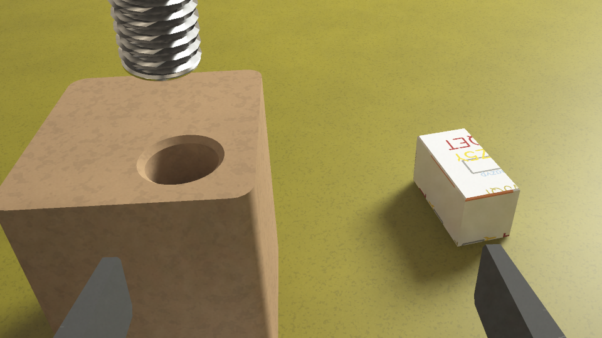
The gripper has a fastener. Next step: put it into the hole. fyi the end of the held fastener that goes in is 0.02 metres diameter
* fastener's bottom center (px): [161, 60]
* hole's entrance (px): [180, 158]
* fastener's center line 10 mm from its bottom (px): [157, 24]
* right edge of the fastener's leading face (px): [198, 57]
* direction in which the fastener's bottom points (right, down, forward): [-0.06, 0.73, 0.69]
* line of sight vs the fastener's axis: 57.7 degrees
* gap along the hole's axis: 29 mm
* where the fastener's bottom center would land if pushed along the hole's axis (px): [181, 156]
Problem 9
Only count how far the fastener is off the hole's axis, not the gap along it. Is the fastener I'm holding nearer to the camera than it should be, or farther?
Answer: It's farther than it should be.
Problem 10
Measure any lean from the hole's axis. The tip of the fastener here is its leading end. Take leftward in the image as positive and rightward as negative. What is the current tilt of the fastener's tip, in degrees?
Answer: 3.6°
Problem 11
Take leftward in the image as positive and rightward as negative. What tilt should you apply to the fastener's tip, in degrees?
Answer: -3.6°
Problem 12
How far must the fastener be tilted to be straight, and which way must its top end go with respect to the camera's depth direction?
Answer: 9.0 degrees, top end away from the camera
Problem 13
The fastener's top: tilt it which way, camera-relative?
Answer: Away from the camera.
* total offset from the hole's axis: 1 mm
